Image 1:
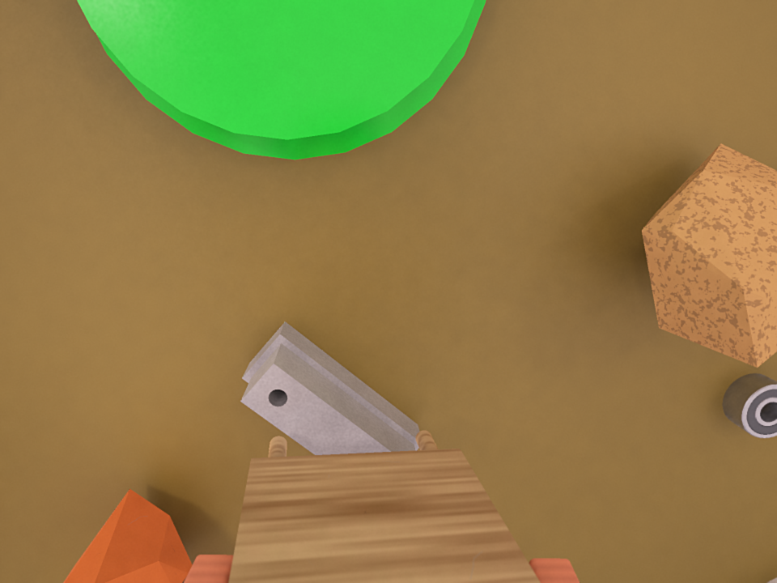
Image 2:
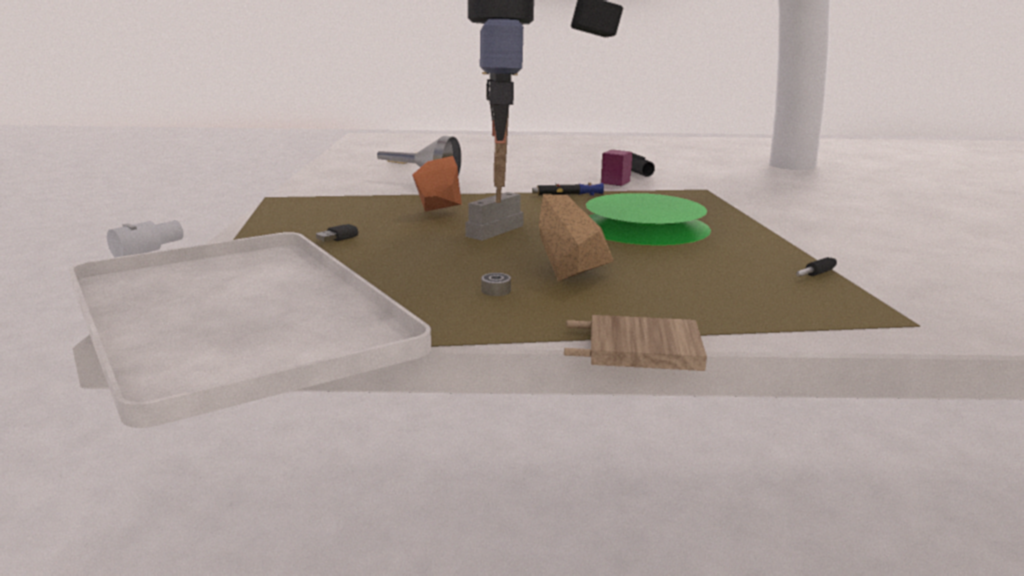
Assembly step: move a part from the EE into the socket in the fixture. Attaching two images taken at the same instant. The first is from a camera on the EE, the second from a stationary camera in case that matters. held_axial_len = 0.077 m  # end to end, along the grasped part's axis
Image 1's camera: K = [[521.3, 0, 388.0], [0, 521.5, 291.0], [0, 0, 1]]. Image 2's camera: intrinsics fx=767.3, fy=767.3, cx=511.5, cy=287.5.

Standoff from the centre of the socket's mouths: 4.6 mm
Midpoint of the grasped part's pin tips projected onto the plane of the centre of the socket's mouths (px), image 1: [352, 431]
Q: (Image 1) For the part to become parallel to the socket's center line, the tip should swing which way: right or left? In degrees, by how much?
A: Right, 5°
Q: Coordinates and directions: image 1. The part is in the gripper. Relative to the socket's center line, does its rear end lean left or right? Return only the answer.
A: Right
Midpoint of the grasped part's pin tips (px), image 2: [498, 194]
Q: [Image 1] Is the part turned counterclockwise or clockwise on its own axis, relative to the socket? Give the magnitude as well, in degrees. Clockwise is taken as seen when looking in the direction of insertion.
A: Counterclockwise, 39°
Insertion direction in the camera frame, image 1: [-0.07, -0.24, 0.97]
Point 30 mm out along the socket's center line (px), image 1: [329, 507]
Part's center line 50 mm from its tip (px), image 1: [378, 571]
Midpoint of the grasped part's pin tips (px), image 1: [352, 439]
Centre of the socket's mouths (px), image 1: [333, 438]
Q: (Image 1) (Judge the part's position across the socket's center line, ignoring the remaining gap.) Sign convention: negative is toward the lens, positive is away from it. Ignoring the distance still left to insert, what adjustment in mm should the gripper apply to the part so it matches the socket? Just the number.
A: 2.4
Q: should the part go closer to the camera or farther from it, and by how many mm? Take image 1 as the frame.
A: farther from the camera, 2.4 mm
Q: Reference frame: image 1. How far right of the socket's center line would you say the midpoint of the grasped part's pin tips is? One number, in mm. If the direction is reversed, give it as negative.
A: 5.2
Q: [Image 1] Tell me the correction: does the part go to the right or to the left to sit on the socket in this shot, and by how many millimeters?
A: To the left, 5.2 millimeters
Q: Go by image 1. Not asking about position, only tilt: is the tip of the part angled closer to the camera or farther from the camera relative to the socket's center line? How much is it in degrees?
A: Farther, 3°
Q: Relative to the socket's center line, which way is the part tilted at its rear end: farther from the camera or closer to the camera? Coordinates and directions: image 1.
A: Closer
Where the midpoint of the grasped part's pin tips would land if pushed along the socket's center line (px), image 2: [498, 200]
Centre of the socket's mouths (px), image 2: [495, 198]
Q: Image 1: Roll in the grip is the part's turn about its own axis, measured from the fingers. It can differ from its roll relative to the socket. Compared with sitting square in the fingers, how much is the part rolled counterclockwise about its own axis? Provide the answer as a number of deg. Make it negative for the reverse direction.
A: -1
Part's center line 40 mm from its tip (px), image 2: [500, 148]
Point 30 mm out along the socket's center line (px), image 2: [495, 163]
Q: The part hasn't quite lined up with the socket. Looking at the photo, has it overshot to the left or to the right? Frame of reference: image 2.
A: It has overshot to the right.
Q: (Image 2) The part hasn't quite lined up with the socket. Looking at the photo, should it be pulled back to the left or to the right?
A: It should be pulled back to the left.
